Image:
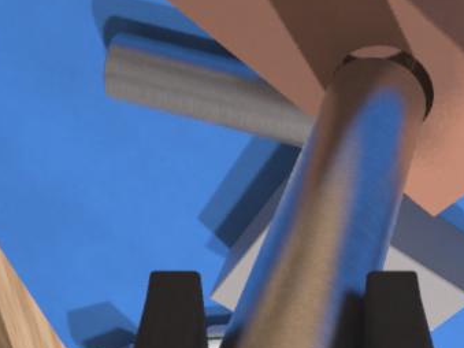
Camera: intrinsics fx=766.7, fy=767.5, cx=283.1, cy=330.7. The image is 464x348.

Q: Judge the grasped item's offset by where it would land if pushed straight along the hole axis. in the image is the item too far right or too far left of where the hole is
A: too far left

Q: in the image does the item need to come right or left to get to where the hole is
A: right

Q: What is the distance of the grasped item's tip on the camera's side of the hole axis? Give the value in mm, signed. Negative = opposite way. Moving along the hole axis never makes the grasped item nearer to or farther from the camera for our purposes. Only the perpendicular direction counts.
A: -0.3

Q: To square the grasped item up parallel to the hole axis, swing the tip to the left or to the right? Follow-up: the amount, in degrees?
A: 1 degree left

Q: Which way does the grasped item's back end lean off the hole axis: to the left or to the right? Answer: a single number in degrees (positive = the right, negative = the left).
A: -1
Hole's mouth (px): (381, 93)
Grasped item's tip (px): (375, 103)
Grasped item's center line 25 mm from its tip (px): (352, 171)
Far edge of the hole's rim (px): (368, 134)
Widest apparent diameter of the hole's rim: 104 px
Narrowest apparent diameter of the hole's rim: 91 px
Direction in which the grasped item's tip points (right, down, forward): [0.27, -0.75, 0.61]
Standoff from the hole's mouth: 3.6 mm
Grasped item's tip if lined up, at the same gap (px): (378, 102)
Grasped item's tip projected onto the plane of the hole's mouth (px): (378, 94)
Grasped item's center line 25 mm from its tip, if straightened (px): (353, 171)
